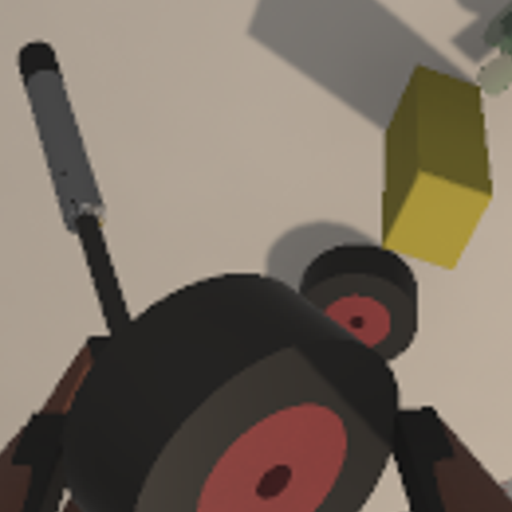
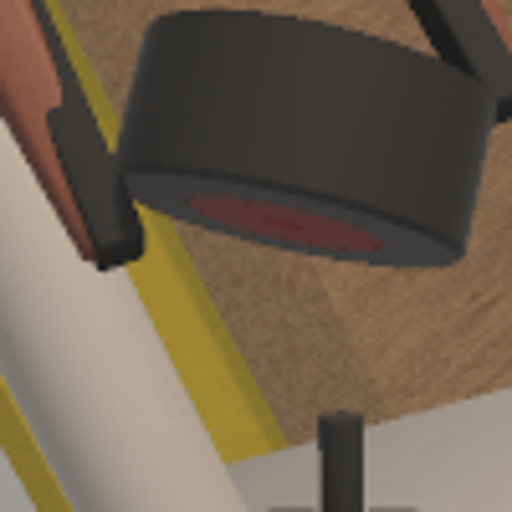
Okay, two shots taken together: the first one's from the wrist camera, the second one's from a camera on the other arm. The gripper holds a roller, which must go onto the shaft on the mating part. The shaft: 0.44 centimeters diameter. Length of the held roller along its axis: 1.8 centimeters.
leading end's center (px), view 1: (194, 406)
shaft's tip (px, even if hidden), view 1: (154, 429)
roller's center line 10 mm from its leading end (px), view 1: (236, 446)
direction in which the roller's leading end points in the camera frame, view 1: [-0.58, -0.39, 0.71]
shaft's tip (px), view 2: (340, 416)
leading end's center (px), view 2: (284, 224)
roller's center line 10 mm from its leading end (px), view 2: (303, 140)
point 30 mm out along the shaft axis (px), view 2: (337, 111)
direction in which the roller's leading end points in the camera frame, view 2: [-0.21, 0.96, -0.19]
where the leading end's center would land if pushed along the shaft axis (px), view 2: (286, 361)
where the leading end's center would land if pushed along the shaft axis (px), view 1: (163, 321)
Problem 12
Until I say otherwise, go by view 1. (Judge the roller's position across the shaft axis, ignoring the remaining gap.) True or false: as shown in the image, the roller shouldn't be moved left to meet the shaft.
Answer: False
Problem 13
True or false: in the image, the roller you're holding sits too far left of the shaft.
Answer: False
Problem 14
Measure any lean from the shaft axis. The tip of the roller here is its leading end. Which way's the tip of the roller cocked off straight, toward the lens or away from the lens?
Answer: Away
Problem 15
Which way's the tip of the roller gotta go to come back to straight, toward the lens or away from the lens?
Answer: Toward
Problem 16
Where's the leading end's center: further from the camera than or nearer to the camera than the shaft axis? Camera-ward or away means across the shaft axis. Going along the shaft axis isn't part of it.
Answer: nearer
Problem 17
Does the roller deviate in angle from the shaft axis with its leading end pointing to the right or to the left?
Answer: left
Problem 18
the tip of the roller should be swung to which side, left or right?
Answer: right
